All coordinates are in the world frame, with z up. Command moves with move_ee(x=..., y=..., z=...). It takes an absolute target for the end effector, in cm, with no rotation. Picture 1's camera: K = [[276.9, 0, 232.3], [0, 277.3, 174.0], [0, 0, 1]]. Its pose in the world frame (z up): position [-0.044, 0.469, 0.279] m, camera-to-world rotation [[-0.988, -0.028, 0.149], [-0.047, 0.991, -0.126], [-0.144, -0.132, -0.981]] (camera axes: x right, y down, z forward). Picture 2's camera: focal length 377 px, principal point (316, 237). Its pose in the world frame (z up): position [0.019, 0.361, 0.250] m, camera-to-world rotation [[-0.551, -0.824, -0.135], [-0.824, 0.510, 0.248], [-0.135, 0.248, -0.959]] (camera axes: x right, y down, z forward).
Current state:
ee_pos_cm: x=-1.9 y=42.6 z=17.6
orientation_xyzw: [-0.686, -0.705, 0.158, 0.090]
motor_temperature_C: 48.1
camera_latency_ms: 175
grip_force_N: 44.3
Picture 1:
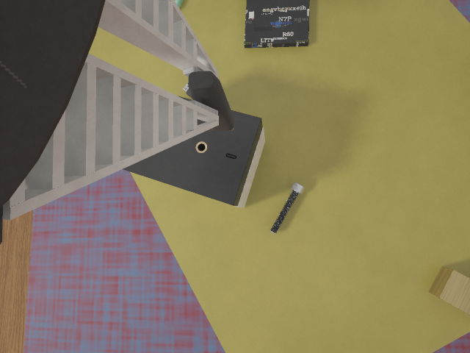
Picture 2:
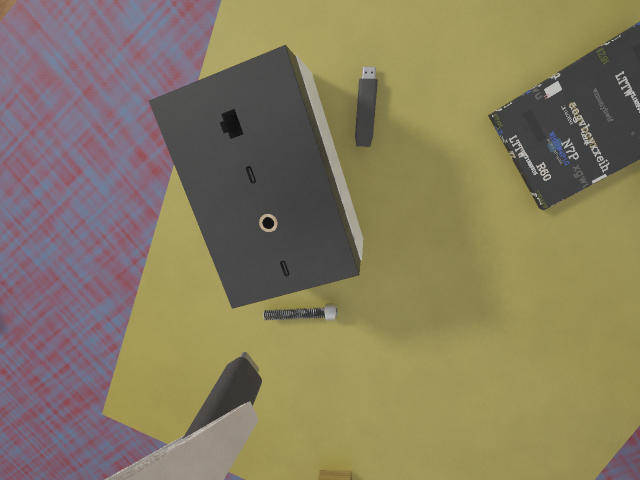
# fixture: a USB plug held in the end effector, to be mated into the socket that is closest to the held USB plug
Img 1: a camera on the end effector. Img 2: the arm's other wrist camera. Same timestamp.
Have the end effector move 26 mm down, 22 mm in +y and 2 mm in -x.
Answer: move_ee(x=-2.1, y=44.8, z=15.0)
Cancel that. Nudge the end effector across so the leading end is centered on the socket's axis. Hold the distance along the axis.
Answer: move_ee(x=-1.1, y=42.6, z=17.6)
